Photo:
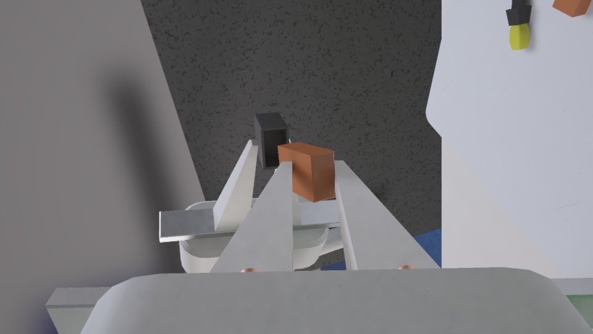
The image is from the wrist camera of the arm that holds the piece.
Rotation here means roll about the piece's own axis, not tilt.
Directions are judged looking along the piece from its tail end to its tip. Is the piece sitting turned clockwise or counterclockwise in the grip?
counterclockwise
